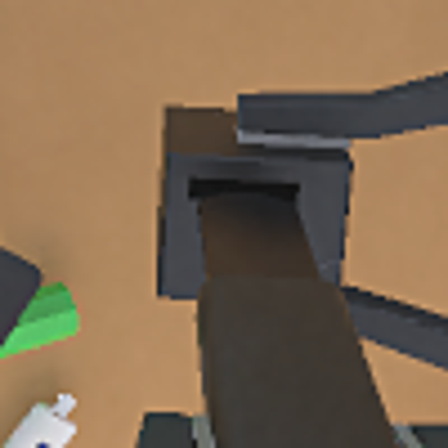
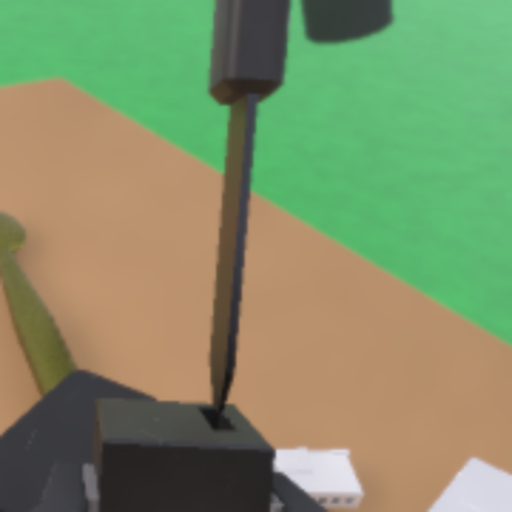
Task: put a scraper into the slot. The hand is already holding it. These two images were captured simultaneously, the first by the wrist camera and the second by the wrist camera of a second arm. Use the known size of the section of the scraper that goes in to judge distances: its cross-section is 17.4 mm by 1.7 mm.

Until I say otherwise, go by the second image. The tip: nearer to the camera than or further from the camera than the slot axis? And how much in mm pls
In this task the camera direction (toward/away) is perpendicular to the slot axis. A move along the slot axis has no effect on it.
0.0 mm
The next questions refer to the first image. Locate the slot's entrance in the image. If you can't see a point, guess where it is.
x=243, y=191
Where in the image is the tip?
x=244, y=194
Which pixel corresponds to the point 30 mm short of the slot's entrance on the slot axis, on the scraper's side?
x=255, y=245
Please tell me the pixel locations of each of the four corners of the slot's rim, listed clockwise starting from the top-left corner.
x=190, y=178, x=298, y=183, x=296, y=205, x=188, y=200
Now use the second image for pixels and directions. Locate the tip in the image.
x=217, y=409
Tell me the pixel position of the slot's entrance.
x=217, y=418
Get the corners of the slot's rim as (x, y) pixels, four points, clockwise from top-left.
x=197, y=406, x=219, y=407, x=238, y=431, x=214, y=430
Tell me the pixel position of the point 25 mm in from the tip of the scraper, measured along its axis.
x=229, y=273
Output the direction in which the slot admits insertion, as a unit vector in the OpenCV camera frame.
[-0.06, 0.98, 0.16]
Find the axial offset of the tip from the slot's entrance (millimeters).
1.7
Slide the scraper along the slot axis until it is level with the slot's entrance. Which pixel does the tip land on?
x=217, y=418
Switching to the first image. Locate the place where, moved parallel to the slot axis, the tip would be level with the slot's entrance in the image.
x=243, y=191
